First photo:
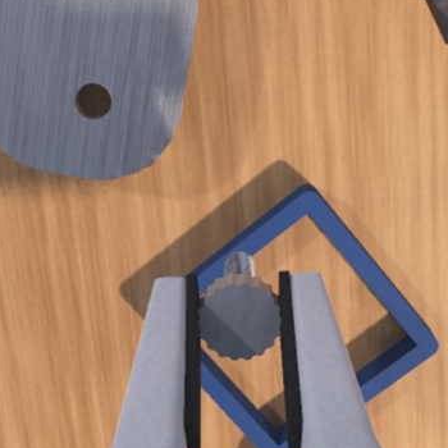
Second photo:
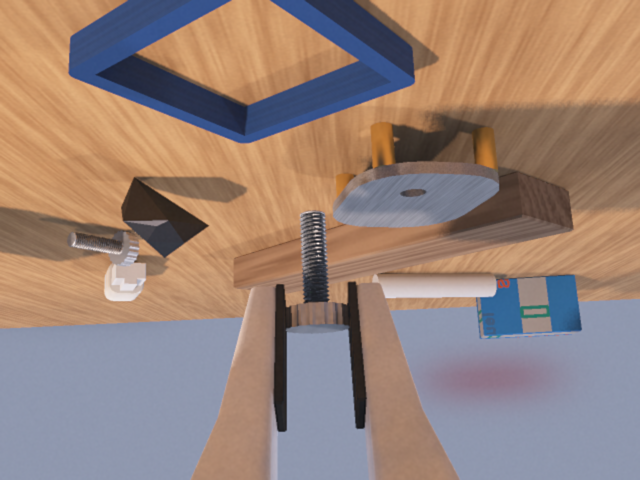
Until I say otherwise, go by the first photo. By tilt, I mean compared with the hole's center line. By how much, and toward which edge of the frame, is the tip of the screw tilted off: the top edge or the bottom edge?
2° toward the top edge
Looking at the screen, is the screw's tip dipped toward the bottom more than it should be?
No
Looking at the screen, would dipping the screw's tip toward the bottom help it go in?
Yes
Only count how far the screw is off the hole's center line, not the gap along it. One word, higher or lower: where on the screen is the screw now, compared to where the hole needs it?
lower
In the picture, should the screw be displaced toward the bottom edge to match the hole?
No
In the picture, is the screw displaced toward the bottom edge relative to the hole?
Yes
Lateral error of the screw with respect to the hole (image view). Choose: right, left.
Right
